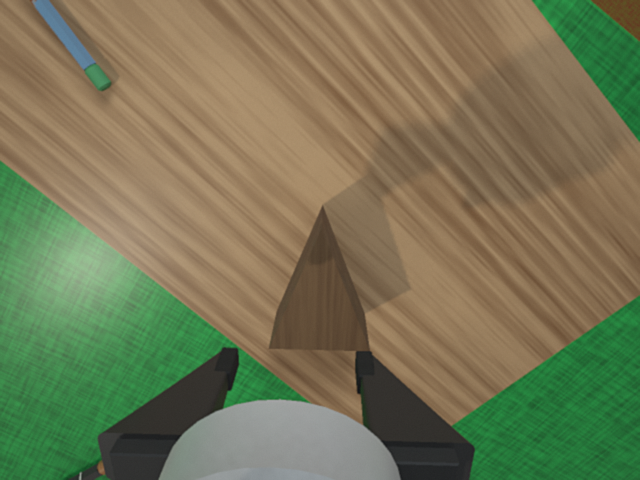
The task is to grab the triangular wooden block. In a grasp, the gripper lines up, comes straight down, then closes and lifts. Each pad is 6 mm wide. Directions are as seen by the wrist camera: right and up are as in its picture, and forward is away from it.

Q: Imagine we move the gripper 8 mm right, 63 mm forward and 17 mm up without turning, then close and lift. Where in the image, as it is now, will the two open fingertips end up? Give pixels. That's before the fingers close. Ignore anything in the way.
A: (275, 293) and (361, 295)

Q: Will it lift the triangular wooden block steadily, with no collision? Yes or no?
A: Yes

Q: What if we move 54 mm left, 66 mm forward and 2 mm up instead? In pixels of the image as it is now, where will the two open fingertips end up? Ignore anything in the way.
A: (162, 321) and (246, 323)

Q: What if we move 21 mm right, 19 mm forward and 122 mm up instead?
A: (295, 67) and (399, 69)
